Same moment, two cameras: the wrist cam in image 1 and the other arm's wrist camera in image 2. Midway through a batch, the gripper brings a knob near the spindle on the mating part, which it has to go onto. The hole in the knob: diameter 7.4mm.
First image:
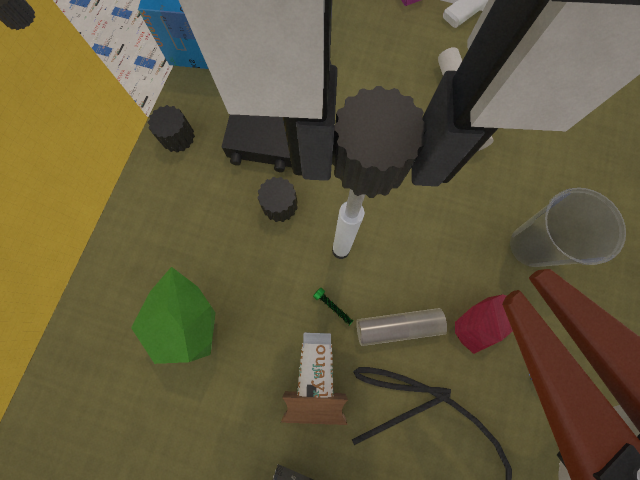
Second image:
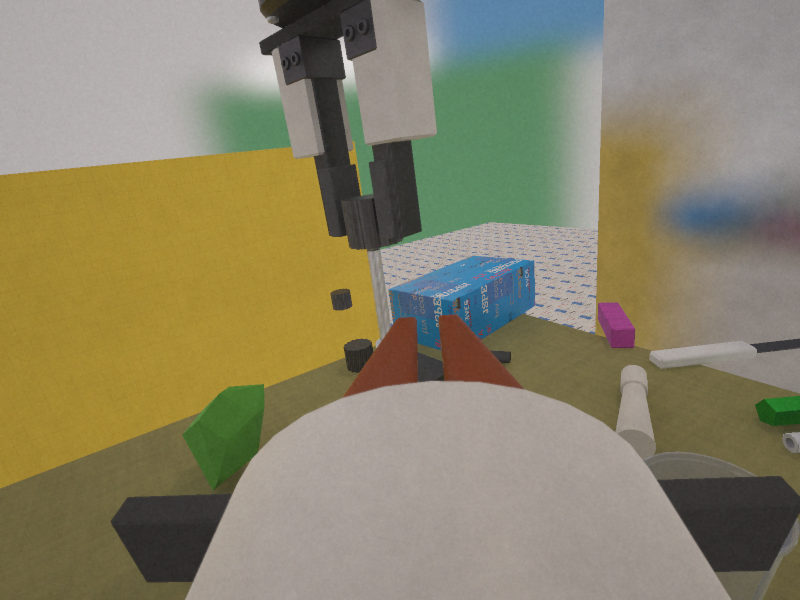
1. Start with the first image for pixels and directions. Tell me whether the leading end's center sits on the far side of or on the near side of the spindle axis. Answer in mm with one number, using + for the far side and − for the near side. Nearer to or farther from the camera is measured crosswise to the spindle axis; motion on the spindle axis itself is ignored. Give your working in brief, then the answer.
The first image: leading end at (370,161), spindle at (364,167)
The second image: leading end at (376,243), spindle at (373,248)
Let g be the gap along the axis, d the offset away from the first image's camera, and s the offset to the right in the first image
s ≈ 1.2 mm
In the first image it looks 2.6 mm out along the axis: 0.44 g + 0.9 d - 0.01 s = 2.6
In the second image it looks 2.5 mm out along the axis: 0.98 g + 0.09 d - 0.16 s = 2.5
Solving: g = 2.6 mm, d = 1.6 mm
Final answer: 1.6
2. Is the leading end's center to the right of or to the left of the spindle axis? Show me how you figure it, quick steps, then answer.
Leading end at (370,161), spindle at (364,167)
Gap along the axis ≈ 2.7 mm
Pushed straight on, it lands at (369,164)
Its miss has a component of 3.3 px right
Scale that way ≈ 2.72 px/mm
Offset = 3.3 / 2.72 = 1.2 mm
Final answer: Right
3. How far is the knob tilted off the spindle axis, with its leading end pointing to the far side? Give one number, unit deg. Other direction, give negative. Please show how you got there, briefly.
If it were straight, the knob would be seen about 27° from end-on
It's seen about 26° from end-on
Its upper end leans 27 - 26 = 1° to the near side, so its leading end points to the far side
Final answer: 1
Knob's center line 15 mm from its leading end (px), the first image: (376,141)
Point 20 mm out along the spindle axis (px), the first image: (372,139)
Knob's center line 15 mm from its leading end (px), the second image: (371,213)
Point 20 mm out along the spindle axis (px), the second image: (367,209)
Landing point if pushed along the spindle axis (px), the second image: (377,248)
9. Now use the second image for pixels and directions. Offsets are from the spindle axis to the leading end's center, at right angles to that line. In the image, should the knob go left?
Yes
